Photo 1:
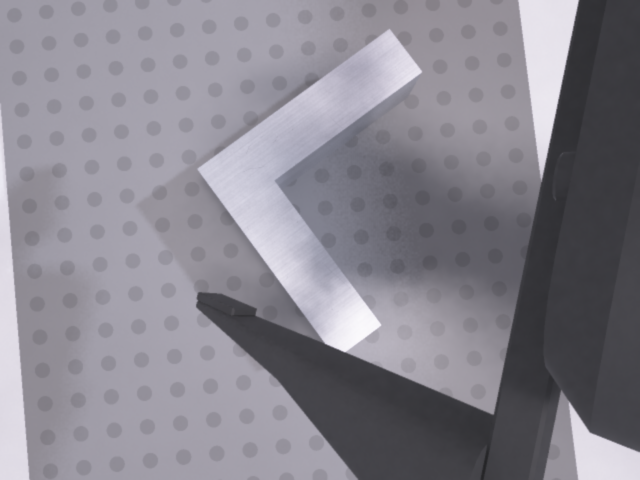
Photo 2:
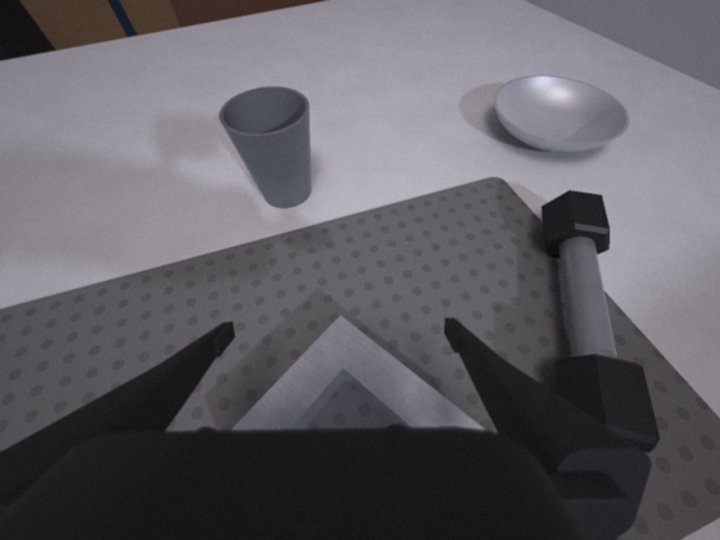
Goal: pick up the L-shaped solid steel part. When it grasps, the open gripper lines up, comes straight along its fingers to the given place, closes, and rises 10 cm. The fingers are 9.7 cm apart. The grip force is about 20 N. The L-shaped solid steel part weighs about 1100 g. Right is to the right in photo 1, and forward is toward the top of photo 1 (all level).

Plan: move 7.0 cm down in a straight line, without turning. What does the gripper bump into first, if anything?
The L-shaped solid steel part
